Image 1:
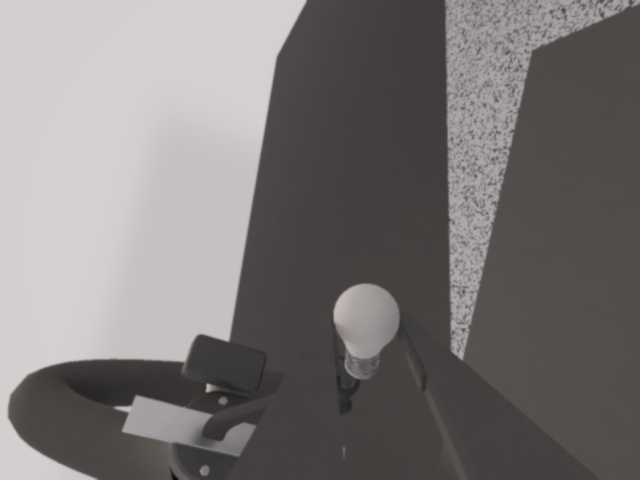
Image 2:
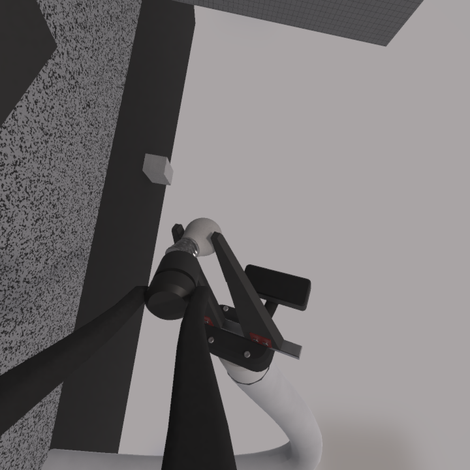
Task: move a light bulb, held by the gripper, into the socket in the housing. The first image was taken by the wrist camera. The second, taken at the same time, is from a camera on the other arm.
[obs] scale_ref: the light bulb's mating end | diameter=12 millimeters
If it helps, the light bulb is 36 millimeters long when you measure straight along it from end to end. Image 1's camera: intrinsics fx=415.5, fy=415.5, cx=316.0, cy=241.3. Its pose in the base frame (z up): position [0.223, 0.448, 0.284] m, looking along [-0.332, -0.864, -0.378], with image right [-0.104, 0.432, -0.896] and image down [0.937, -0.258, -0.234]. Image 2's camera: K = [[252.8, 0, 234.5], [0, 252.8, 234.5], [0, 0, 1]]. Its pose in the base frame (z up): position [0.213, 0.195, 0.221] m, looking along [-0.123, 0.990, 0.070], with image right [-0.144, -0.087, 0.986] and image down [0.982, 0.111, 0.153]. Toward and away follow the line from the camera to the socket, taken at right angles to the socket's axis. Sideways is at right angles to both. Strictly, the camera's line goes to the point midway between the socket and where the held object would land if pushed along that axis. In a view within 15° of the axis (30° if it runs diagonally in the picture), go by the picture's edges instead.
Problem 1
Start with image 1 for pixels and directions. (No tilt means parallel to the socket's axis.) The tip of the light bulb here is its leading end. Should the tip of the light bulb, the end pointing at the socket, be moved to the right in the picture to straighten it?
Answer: No
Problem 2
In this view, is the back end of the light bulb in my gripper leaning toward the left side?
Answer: Yes
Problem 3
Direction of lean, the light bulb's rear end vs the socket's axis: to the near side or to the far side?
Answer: near side
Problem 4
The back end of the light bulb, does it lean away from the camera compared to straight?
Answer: No
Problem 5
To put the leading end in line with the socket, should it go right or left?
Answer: left
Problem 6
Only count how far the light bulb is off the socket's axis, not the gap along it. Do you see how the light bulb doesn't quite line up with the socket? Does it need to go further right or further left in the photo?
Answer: It needs to go further left.
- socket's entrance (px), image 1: (339, 372)
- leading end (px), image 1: (361, 365)
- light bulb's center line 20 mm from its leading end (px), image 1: (365, 327)
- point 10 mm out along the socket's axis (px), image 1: (352, 356)
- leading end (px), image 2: (174, 258)
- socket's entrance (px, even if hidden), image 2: (180, 266)
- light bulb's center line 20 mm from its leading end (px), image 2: (198, 240)
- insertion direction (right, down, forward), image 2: [0.00, 0.46, -0.89]
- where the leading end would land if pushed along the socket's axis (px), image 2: (170, 269)
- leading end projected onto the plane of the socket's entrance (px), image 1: (350, 378)
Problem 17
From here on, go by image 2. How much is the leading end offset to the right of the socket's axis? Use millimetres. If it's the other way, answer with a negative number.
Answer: -3.6
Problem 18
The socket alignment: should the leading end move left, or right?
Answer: right
